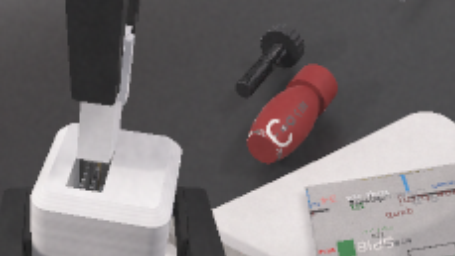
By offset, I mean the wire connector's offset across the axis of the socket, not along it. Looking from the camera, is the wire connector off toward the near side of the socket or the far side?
Far side
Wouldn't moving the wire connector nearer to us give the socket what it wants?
Yes
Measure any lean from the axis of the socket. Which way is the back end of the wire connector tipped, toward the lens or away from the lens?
Away from the lens
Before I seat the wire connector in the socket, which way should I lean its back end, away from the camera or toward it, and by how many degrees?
Toward the camera, by 10 degrees.
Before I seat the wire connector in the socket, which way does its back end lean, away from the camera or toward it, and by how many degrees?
Away from the camera, by 10 degrees.
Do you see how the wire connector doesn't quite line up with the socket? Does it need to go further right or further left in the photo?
It needs to go further left.
